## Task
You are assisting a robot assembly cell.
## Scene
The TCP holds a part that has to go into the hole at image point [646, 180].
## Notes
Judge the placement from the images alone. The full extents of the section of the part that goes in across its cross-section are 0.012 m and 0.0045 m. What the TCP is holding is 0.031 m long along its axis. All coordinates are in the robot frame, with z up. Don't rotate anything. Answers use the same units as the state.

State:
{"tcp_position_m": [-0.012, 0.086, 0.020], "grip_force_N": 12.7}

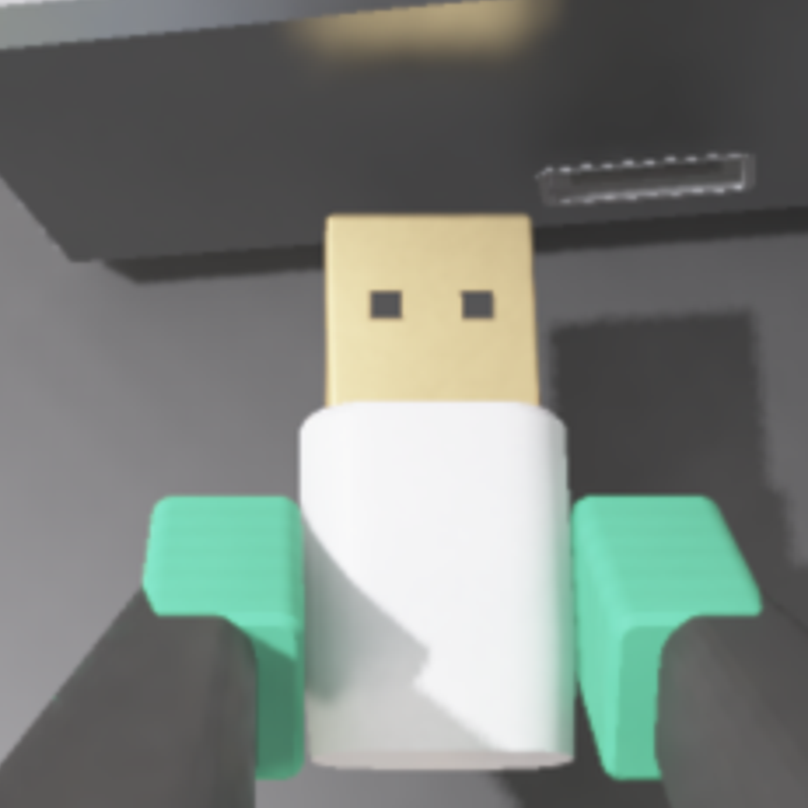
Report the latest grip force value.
12.7 N
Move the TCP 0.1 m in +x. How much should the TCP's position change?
[0.100, 0.000, 0.000]
